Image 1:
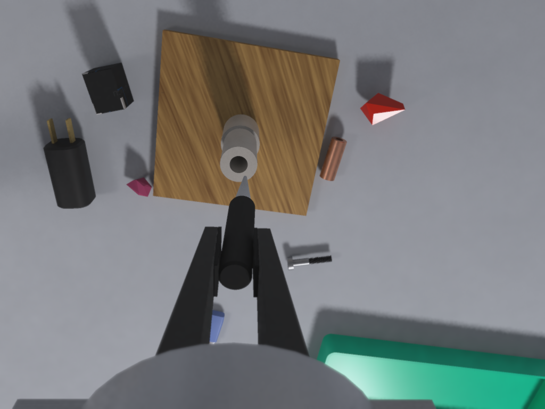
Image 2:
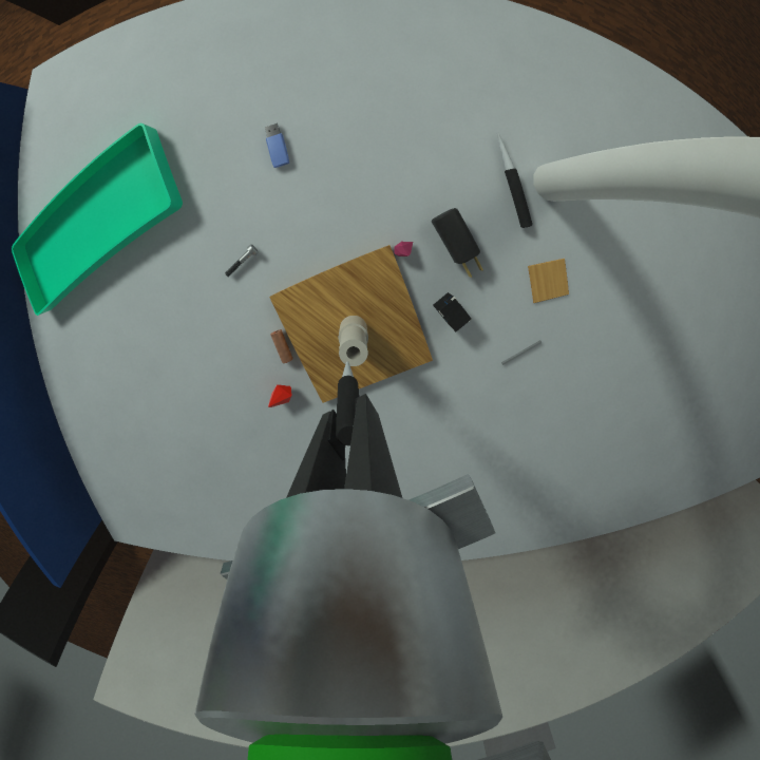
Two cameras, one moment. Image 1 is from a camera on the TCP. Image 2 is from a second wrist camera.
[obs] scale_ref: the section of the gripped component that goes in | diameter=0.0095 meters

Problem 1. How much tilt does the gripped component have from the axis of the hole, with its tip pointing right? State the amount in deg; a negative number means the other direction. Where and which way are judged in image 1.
1
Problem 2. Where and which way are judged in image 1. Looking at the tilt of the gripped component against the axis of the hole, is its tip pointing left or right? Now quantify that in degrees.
1 degree right
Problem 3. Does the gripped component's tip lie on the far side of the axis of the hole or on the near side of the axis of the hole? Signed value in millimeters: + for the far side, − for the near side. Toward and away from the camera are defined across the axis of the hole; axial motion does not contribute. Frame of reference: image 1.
1
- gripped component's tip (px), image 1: (245, 177)
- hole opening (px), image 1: (238, 164)
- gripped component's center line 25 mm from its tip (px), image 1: (243, 195)
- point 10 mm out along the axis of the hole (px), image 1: (238, 170)
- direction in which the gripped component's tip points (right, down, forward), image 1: [-0.02, -0.42, 0.91]
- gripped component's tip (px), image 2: (347, 362)
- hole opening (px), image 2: (353, 353)
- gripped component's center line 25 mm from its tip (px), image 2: (347, 375)
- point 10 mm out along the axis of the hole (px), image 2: (353, 357)
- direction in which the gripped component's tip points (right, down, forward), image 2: [-0.09, -0.41, 0.91]
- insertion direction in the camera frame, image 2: [-0.06, -0.42, 0.91]
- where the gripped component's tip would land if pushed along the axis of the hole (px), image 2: (347, 354)
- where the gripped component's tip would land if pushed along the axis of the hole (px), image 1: (245, 166)
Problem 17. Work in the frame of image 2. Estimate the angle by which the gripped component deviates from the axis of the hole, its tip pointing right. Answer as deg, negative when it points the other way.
-1
